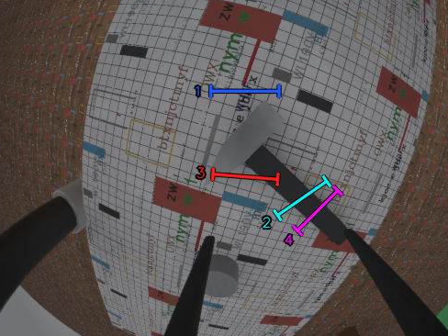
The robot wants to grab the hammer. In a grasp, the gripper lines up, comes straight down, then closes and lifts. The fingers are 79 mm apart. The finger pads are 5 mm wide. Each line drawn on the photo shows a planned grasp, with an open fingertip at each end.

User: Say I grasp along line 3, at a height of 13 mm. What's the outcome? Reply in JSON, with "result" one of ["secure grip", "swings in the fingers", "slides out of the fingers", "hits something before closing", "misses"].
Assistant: {"result": "hits something before closing"}
